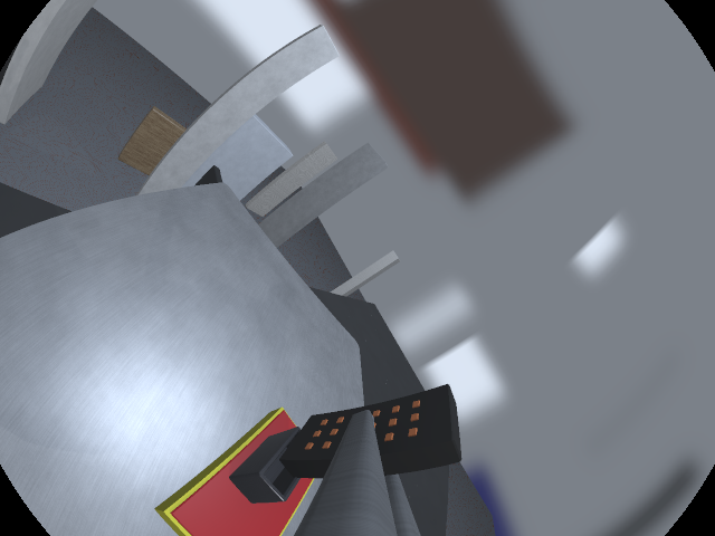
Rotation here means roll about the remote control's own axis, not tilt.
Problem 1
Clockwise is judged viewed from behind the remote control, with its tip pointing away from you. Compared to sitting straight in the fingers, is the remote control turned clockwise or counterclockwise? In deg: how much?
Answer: 0°
